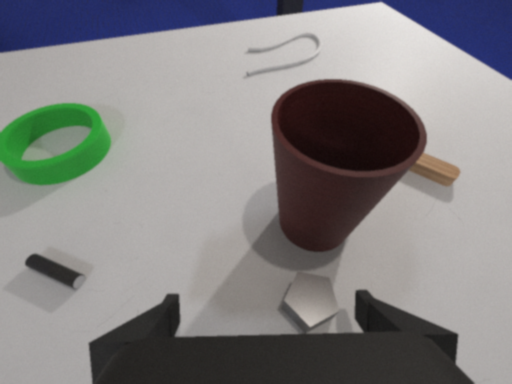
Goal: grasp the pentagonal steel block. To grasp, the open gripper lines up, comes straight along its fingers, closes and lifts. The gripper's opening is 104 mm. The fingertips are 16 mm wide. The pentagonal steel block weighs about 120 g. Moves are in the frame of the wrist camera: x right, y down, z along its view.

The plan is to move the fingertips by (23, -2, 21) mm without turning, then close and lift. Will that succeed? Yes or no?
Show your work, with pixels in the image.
Open fingertips: (223, 292) and (378, 289)
Their height above the table: 12 mm
Way in: clear.
The fingers overlap it by 18 mm from their tips.
Width at the pads: 32 mm
Once gripped, the pads press on it head-on.
Weight: about 120 g
Center of mass: (309, 301)
The pads can hold that.
Answer: Yes
